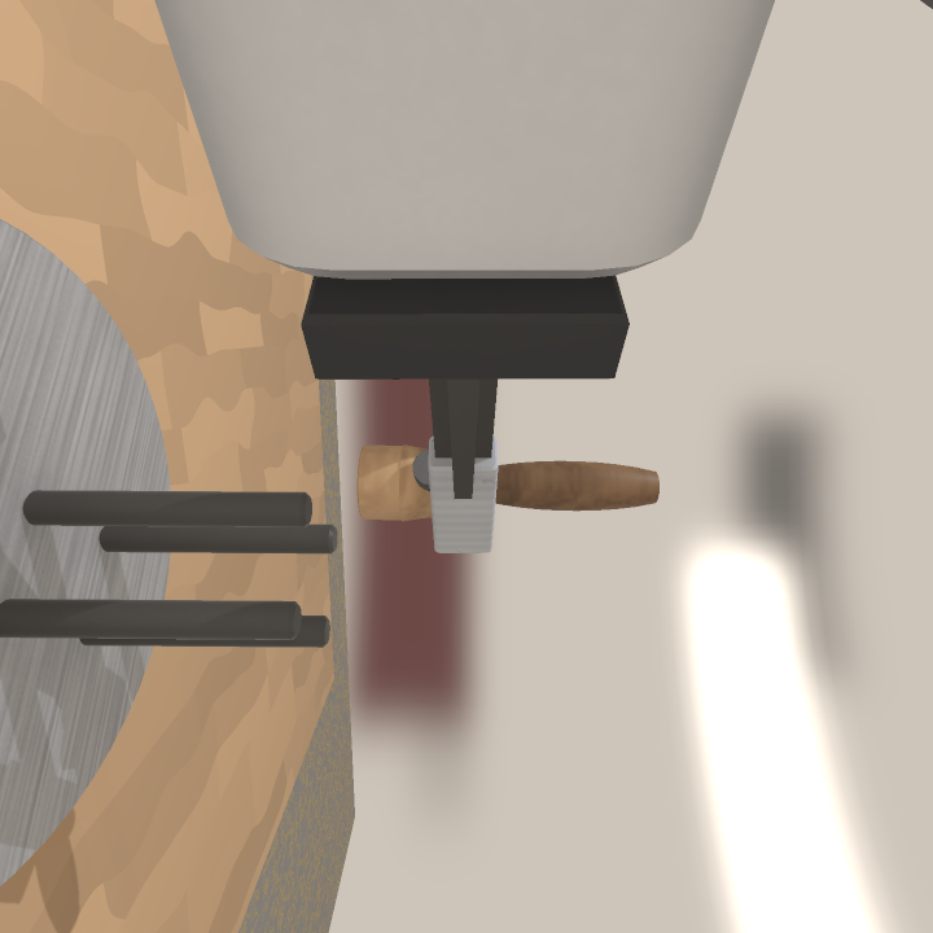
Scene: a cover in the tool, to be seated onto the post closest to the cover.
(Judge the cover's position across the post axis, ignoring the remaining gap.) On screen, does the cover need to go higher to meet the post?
No
